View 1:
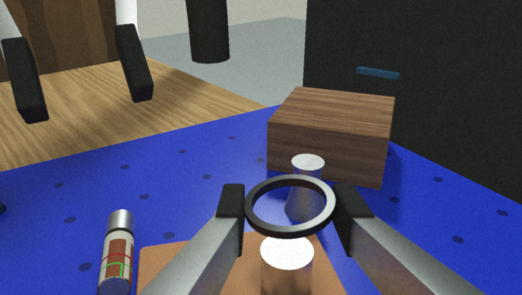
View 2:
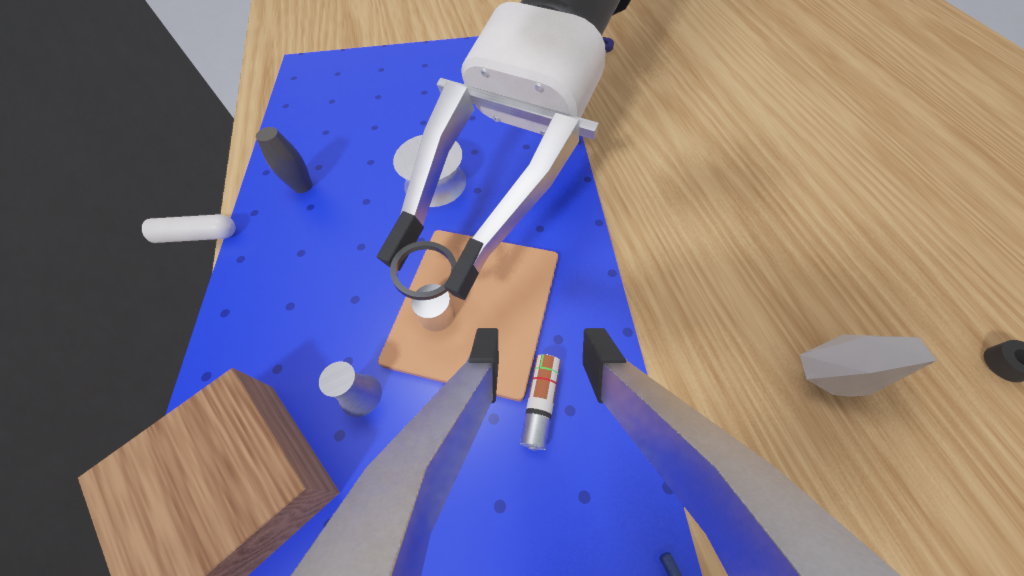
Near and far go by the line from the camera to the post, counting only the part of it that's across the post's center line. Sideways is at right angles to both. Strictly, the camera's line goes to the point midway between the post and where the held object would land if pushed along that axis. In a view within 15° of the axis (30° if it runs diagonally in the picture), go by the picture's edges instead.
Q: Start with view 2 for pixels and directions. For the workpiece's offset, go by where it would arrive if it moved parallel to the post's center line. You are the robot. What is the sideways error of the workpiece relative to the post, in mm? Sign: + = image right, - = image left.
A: +3.7 mm
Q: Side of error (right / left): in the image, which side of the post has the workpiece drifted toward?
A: Right
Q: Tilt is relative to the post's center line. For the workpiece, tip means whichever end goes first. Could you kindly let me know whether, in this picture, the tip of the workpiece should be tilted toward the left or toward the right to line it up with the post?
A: The tip should be tilted toward the right.
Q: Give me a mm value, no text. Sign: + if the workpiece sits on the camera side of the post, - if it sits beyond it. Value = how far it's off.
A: -2.7
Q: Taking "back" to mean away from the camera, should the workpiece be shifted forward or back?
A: forward
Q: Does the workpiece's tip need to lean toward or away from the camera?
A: It needs to lean toward the camera.
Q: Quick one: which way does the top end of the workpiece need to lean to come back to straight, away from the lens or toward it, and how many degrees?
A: Away from the lens, 4°
